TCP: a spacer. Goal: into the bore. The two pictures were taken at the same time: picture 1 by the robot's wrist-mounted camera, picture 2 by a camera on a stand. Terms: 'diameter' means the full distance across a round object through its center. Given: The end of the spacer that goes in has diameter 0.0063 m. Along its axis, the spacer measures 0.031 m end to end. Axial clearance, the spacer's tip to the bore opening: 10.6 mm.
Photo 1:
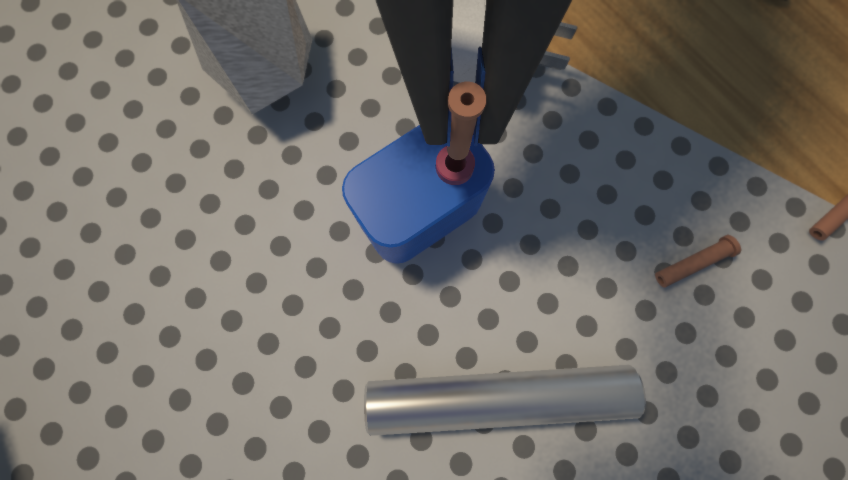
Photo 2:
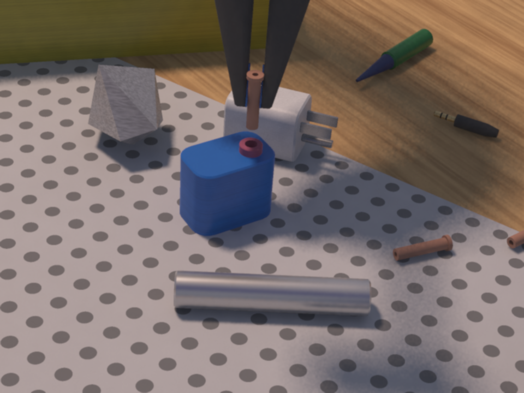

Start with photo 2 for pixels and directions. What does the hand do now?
It's lined up and straight, so slide it straight in.
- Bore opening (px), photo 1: (455, 162)
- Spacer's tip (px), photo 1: (457, 149)
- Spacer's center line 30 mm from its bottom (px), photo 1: (466, 101)
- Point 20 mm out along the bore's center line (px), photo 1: (460, 136)
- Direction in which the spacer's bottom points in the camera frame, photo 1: [0.00, 0.18, 0.98]
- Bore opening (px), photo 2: (251, 143)
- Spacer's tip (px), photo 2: (252, 126)
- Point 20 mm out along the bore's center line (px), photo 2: (253, 111)
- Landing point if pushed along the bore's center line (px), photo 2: (251, 143)
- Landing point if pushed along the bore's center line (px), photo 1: (455, 162)
